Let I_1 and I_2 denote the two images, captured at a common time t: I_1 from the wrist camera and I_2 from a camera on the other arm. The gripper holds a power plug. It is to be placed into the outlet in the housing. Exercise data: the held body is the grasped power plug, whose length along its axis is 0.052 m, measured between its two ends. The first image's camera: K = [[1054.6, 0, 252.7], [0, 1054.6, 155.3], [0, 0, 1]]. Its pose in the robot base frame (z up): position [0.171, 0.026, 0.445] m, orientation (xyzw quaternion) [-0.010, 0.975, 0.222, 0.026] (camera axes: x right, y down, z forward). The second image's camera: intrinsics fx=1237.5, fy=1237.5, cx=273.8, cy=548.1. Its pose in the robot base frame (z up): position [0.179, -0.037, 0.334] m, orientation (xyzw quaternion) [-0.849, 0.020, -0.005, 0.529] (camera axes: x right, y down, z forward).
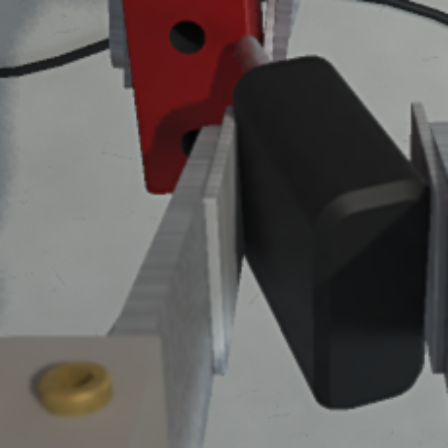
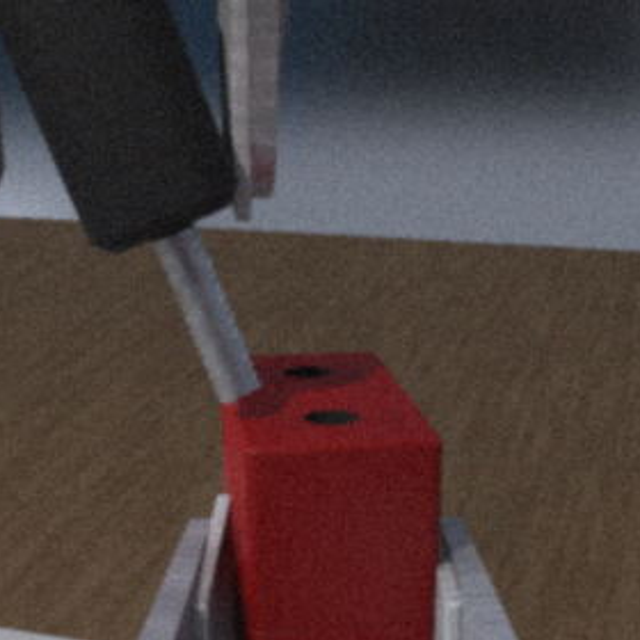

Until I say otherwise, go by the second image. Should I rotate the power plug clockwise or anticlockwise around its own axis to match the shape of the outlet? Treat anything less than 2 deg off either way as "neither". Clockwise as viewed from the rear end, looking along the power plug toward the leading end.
neither
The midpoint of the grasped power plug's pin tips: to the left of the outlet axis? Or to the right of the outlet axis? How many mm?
8.7 mm left
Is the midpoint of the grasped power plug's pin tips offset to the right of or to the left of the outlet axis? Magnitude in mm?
8.7 mm left
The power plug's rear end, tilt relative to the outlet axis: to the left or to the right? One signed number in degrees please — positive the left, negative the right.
21
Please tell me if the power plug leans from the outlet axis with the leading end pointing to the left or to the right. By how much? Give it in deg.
21 deg right
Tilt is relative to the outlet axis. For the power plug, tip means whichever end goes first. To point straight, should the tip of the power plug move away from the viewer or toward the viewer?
away
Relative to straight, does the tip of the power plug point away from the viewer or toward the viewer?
toward
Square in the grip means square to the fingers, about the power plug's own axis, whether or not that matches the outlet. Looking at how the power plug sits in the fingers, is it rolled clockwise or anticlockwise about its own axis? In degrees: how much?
1 deg clockwise
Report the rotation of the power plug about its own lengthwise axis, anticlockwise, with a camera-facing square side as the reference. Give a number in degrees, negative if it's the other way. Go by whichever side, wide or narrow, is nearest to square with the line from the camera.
-1
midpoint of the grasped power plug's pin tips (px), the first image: (246, 100)
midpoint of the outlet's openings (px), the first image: (192, 92)
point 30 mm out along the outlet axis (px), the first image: (170, 191)
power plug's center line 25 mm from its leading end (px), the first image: (300, 187)
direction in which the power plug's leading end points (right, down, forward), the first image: [-0.30, -0.52, 0.79]
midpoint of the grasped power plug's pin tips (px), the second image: (238, 381)
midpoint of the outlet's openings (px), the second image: (318, 393)
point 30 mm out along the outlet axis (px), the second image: (317, 98)
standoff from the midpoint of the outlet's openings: 1.5 mm
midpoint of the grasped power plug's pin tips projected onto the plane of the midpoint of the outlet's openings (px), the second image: (238, 394)
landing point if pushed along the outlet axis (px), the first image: (247, 95)
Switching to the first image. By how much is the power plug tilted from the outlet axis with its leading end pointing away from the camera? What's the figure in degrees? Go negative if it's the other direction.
0
